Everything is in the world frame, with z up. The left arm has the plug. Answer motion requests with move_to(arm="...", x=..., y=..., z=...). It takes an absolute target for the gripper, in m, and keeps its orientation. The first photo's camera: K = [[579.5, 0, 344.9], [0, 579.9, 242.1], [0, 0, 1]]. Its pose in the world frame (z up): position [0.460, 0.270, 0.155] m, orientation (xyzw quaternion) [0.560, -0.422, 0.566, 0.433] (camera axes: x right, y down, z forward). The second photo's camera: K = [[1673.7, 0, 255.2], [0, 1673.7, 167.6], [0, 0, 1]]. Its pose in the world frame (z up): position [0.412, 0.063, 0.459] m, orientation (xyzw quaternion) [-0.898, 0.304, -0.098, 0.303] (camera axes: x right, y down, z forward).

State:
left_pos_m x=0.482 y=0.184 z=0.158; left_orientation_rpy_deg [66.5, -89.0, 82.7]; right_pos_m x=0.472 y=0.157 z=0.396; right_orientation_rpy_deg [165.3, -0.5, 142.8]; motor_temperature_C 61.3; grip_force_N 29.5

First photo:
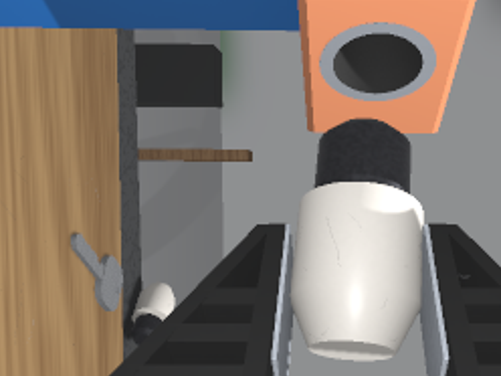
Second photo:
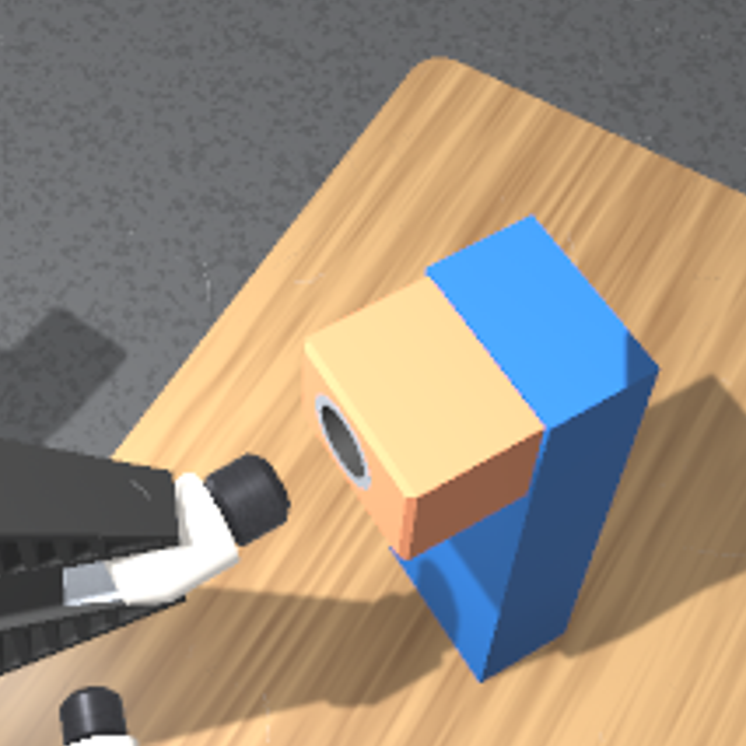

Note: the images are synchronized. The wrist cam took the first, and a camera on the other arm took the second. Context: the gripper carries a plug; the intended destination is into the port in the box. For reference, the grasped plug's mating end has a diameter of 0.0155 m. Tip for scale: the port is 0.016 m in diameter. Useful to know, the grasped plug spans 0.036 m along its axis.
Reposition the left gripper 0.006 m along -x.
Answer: move_to(arm="left", x=0.476, y=0.184, z=0.158)
